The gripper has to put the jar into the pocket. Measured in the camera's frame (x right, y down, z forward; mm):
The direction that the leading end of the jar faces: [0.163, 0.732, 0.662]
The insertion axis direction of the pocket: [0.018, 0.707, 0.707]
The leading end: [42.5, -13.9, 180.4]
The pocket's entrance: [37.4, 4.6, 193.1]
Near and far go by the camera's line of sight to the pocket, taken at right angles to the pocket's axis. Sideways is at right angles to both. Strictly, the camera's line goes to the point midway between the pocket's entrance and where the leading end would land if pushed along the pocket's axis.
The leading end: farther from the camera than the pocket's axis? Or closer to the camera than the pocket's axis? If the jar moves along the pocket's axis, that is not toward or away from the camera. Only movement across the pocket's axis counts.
farther
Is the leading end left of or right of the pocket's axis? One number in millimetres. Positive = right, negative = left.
4
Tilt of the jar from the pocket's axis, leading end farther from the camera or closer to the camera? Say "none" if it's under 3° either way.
none
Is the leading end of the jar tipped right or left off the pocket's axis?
right
